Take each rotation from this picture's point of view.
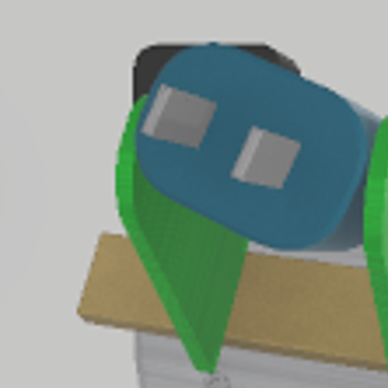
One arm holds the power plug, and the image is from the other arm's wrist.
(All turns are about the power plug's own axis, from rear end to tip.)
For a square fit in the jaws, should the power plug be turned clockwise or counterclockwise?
counterclockwise
